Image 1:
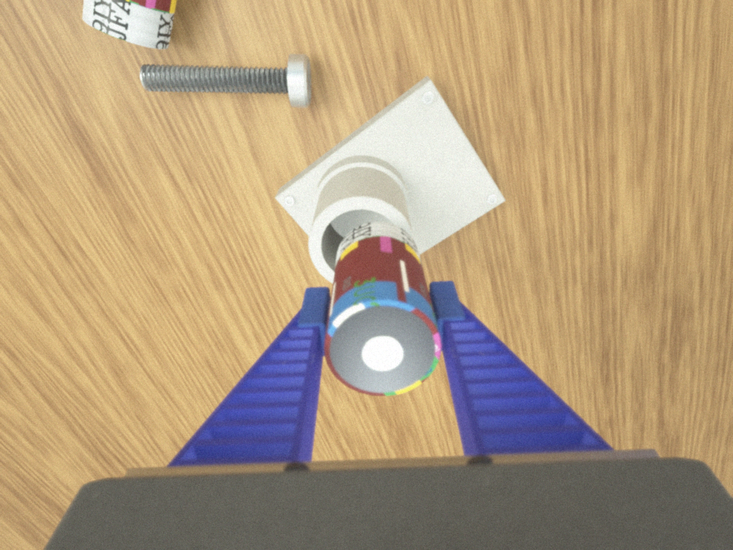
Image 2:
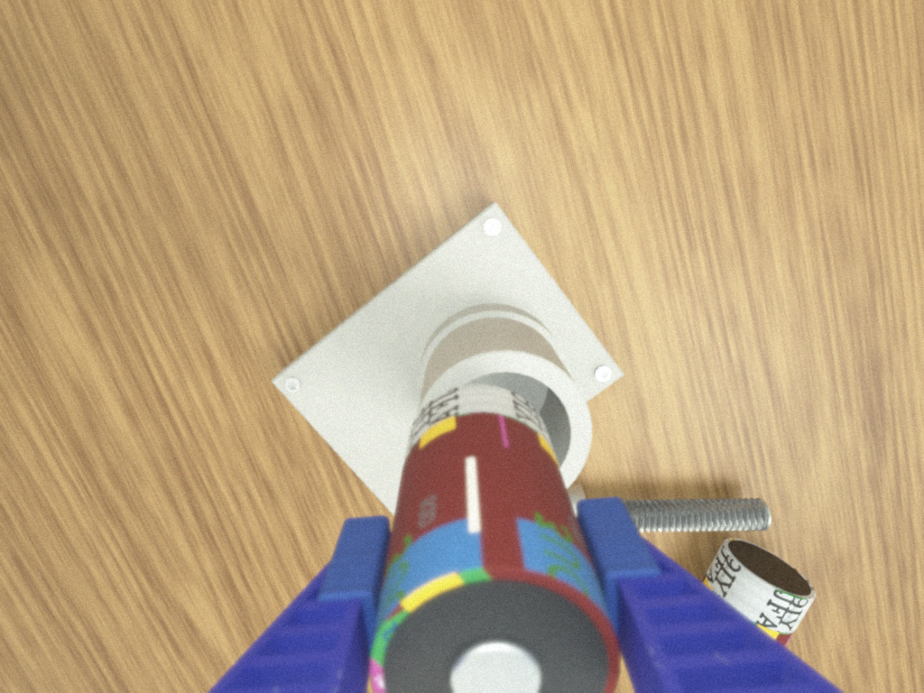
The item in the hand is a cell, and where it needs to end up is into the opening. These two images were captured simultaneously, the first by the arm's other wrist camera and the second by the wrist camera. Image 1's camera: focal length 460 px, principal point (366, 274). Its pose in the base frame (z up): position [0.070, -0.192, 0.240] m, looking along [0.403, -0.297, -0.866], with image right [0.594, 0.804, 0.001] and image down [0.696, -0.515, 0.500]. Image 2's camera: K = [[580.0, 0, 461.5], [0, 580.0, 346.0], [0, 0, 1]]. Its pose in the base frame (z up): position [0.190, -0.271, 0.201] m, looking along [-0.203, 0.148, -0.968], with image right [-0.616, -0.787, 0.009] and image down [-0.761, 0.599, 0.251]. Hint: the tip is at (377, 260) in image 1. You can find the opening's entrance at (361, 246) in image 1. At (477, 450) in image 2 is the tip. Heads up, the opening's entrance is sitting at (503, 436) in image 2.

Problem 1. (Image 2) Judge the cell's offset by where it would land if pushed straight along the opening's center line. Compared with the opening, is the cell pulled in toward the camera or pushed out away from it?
Pulled in
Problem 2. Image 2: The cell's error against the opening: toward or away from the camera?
Toward
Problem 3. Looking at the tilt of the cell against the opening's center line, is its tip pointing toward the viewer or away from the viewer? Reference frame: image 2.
Toward
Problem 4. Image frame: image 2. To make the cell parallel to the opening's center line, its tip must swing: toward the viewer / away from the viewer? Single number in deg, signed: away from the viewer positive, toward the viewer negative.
3
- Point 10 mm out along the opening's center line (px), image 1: (360, 258)
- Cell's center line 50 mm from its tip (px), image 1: (381, 329)
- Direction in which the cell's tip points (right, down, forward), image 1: [0.00, -0.45, 0.89]
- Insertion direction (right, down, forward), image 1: [0.00, -0.50, 0.87]
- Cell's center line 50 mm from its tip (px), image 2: (490, 611)
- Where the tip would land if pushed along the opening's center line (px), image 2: (476, 433)
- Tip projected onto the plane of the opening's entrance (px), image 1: (377, 249)
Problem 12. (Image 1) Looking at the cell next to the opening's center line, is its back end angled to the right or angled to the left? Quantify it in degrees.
0°
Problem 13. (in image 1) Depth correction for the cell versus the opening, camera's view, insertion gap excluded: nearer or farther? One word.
nearer
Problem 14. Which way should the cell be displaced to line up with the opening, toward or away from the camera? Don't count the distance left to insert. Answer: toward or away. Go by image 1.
toward
